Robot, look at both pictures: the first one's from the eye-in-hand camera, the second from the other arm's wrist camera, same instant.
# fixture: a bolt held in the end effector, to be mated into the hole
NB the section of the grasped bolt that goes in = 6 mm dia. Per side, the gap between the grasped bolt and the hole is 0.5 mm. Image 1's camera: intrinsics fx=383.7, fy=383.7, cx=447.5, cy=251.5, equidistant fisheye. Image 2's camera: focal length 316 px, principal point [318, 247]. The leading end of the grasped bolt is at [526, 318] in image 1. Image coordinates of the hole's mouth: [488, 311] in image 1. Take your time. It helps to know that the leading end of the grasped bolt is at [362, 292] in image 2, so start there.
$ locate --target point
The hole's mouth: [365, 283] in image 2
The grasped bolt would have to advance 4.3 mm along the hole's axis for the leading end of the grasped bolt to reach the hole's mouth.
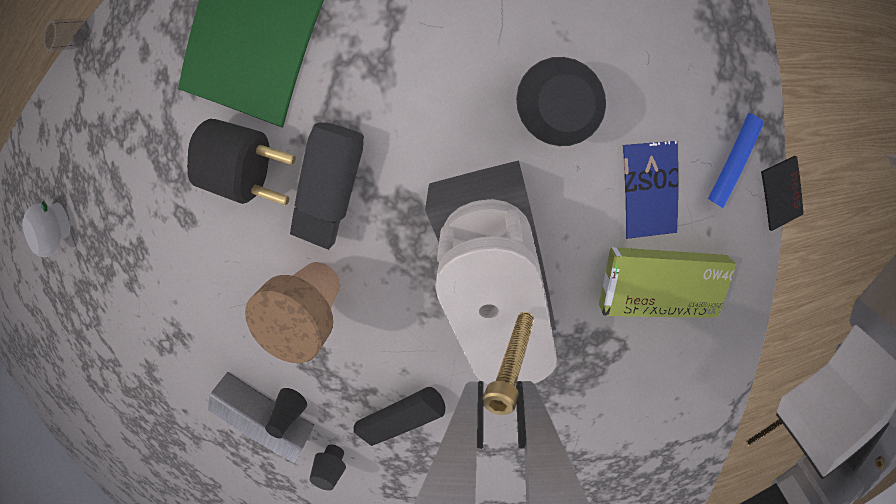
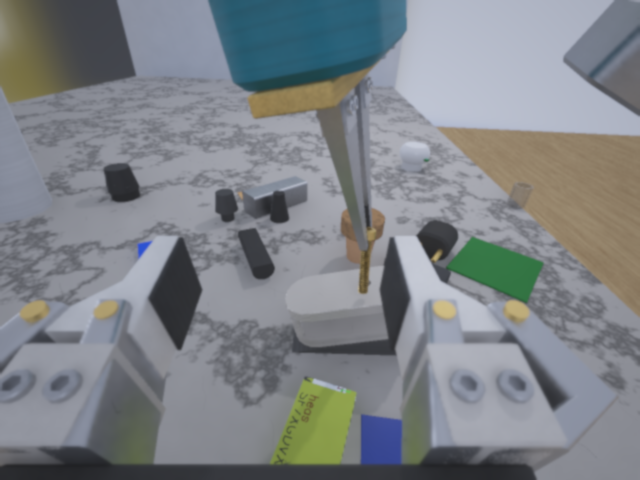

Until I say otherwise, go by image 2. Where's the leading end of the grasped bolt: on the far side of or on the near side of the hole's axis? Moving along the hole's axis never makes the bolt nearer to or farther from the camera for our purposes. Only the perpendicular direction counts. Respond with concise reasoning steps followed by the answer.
Image 2: tip at [362, 292], hole at [365, 283]
Image 1: tip at [526, 318], hole at [488, 311]
Let g be the gap along the axis, d the offset away from image 2's camera, and s the offset to the right in image 2
s ≈ -2.3 mm
In image 2 it looks -5.1 mm out along the axis: 0.75 g + 0.66 d = -5.1
In image 1 it looks 12.7 mm across the axis (right is positive): -0.98 d - 0.22 s = 12.7
Solving: g = 4.1 mm, d = -12.4 mm
Final answer: near side
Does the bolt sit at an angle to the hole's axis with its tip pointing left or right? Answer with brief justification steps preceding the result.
Tip at [362, 292]
30 mm back along its center line: [366, 244]
If it were straight, that would be at [356, 251]
The difference has a component of 11.0 px right
At about 1.83 px/mm, that's 11.0 / 1.83 = 6.0 mm
Its rear end leans asin(6.0 / 30) = 12° that way, so its tip points left
Final answer: left
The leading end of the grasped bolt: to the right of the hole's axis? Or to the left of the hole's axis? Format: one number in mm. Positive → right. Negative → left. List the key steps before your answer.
Tip at [362, 292], hole at [365, 283]
Gap along the axis ≈ 4.3 mm
Pushed straight in, it lands at [363, 297]
Its miss has a component of 3.8 px left
Scale that way ≈ 1.64 px/mm
Offset = 3.8 / 1.64 = 2.3 mm
Final answer: -2.3
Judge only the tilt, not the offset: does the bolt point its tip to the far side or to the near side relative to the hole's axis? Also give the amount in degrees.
near side, 14°
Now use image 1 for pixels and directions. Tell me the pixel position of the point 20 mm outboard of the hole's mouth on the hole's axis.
[489, 356]
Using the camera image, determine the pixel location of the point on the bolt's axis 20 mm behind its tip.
[513, 358]
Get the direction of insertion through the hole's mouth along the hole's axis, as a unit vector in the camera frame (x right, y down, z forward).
[0.06, -0.61, 0.79]
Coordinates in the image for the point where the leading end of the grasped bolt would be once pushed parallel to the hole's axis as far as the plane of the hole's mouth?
[525, 309]
